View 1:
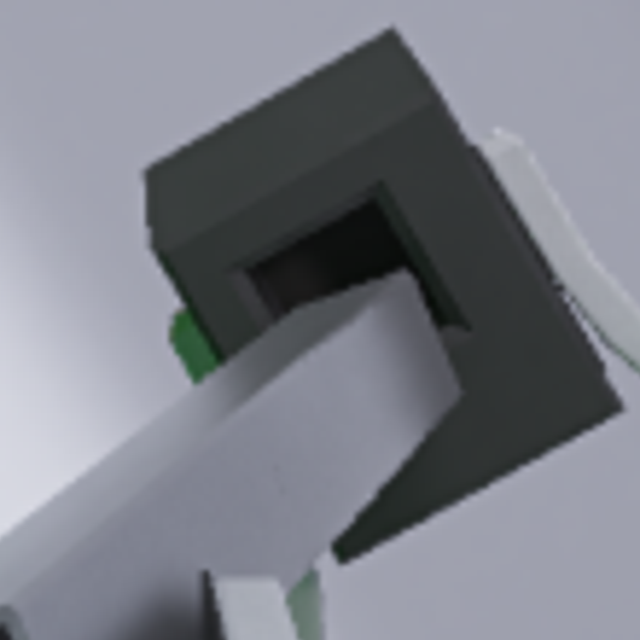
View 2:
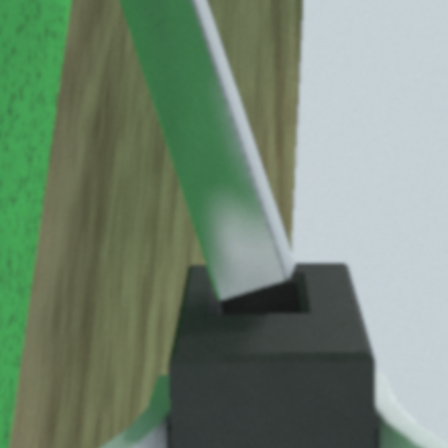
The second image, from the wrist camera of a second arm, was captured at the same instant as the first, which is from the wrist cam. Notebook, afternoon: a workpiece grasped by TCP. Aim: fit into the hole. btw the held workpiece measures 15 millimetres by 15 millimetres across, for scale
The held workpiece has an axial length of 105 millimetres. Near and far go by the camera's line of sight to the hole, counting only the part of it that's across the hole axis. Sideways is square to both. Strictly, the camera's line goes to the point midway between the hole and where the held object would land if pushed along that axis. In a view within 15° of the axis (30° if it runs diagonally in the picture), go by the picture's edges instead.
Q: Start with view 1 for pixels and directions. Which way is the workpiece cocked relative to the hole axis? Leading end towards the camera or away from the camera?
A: Away

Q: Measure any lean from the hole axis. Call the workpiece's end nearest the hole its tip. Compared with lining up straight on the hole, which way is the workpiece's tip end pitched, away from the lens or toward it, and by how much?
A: Away from the lens, 10.3°

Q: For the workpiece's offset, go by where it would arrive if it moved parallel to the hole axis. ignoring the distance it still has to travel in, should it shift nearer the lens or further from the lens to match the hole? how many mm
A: nearer the lens, 5.1 mm

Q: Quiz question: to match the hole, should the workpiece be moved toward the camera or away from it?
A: Toward it

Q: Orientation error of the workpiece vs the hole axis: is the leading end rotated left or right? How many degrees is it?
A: Right, 19.8°

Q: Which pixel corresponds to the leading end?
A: (375, 354)

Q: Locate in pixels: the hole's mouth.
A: (348, 301)

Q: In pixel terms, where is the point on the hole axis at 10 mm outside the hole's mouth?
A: (358, 329)

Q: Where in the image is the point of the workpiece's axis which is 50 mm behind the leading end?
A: (226, 492)

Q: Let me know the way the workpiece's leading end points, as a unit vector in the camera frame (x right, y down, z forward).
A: [0.42, -0.04, 0.91]

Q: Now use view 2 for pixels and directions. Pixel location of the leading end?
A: (257, 281)

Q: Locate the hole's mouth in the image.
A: (258, 291)

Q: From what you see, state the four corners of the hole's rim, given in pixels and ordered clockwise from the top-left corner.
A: (220, 275), (297, 274), (301, 309), (216, 310)

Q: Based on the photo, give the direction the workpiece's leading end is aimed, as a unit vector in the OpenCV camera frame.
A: [0.32, 0.95, -0.07]

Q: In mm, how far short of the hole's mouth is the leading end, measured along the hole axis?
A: 4.6 mm

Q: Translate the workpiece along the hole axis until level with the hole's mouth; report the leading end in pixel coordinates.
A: (258, 302)

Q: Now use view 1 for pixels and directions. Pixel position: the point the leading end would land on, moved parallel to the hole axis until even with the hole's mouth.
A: (370, 341)

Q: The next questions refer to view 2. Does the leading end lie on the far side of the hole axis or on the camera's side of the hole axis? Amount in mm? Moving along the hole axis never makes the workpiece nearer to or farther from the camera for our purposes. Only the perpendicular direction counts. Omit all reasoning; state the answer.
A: Camera's side, 5.1 mm

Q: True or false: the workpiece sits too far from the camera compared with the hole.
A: False
